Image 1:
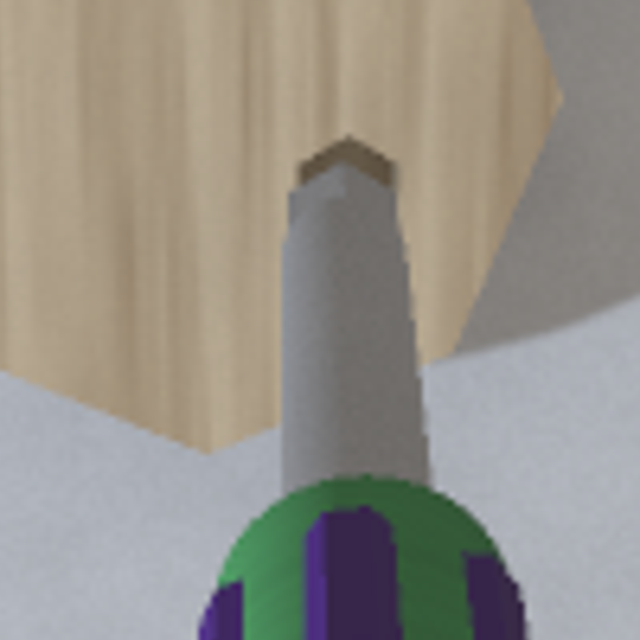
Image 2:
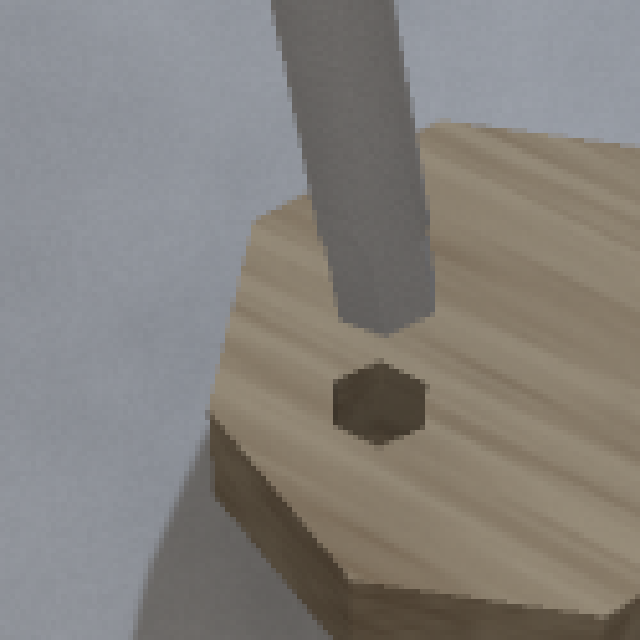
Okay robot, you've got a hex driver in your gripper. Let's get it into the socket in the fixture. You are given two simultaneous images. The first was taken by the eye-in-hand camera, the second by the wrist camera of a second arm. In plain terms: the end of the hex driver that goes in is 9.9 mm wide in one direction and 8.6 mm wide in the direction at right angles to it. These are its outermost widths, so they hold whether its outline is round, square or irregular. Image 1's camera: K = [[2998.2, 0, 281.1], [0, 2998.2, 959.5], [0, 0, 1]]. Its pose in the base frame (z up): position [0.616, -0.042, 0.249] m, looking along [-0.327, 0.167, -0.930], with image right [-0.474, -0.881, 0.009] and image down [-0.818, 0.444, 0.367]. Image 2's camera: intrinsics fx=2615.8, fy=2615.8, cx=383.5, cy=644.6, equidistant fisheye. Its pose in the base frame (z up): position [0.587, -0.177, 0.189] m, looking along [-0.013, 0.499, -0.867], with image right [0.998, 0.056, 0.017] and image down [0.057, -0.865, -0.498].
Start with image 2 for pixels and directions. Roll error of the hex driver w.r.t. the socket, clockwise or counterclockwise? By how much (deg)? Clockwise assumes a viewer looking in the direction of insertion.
0 degrees
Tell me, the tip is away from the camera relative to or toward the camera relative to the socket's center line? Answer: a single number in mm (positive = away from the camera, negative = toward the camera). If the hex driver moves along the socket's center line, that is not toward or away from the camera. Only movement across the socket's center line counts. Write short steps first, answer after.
Tip at [388, 301], socket at [379, 403]
Gap along the axis ≈ 14.9 mm
Pushed straight in, it lands at [385, 396]
Its miss has a component of 7.5 px away from the camera
Scale that way ≈ 8.56 px/mm
Offset = 7.5 / 8.56 = 0.9 mm
=> 0.9
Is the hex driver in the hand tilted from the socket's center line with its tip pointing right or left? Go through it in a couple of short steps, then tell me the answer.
Tip at [388, 301]
30 mm back along its center line: [342, 55]
If it were straight, that would be at [394, 78]
The difference has a component of 52.7 px left
At about 12.23 px/mm, that's 52.7 / 12.23 = 4.3 mm
Its back end leans asin(4.3 / 30) = 8° that way, so its tip points right
=> right
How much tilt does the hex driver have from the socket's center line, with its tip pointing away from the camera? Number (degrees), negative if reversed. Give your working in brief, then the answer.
Tip at [388, 301]
30 mm back along its center line: [342, 55]
If it were straight, that would be at [394, 78]
The difference has a component of 25.1 px away from the camera
At about 8.93 px/mm, that's 25.1 / 8.93 = 2.8 mm
Its back end leans asin(2.8 / 30) = 5° that way, so its tip points toward the camera
=> -5
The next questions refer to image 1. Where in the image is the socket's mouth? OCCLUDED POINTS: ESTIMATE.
[348, 195]
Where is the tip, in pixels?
[341, 219]
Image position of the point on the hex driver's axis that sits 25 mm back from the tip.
[347, 324]
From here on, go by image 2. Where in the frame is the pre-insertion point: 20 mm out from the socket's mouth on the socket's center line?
[383, 274]
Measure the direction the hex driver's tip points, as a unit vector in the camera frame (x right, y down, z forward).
[0.12, 0.58, 0.81]
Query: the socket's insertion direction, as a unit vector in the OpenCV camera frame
[-0.02, 0.50, 0.87]
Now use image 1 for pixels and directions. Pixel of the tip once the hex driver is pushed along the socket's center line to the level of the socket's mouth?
[337, 195]
